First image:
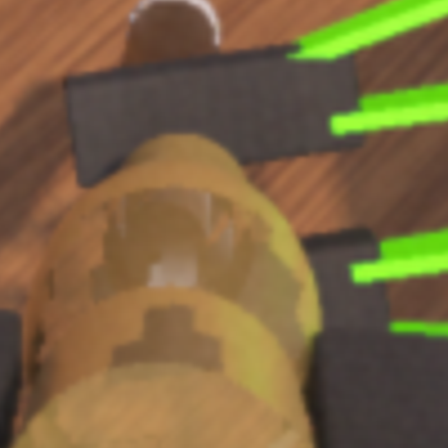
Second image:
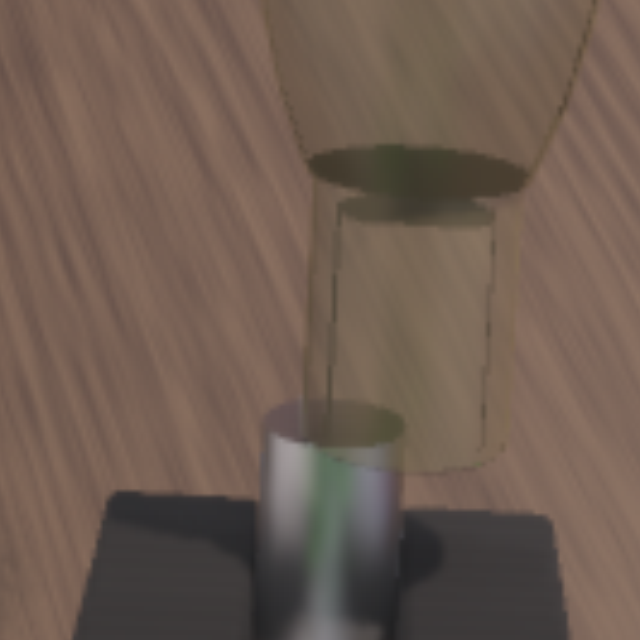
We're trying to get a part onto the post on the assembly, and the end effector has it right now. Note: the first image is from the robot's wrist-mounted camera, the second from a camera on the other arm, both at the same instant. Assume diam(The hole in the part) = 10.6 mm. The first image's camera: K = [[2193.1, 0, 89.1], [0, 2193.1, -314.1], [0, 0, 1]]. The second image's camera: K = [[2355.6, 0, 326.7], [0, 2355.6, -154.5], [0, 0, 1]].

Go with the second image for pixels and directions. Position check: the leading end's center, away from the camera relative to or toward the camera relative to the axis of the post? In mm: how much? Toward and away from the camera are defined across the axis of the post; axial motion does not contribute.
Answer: 2.7 mm toward
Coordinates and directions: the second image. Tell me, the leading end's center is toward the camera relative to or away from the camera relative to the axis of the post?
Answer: Toward
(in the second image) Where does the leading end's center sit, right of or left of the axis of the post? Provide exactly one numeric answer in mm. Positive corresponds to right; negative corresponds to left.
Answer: 4.7
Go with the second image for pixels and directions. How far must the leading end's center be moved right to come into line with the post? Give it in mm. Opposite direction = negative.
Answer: -4.7
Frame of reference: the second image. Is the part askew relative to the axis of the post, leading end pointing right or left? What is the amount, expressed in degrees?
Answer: 0°
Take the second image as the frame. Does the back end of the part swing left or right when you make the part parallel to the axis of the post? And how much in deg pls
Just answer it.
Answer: 0°
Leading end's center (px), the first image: (180, 201)
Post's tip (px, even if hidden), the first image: (160, 250)
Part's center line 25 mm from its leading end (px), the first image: (176, 270)
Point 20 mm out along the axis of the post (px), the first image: (156, 309)
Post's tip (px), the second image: (334, 422)
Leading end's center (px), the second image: (404, 437)
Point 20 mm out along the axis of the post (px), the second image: (349, 135)
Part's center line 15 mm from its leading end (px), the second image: (416, 218)
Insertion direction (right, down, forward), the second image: [-0.05, 0.99, 0.10]
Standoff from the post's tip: 0.2 mm
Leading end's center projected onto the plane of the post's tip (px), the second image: (403, 440)
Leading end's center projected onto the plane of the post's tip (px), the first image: (180, 201)
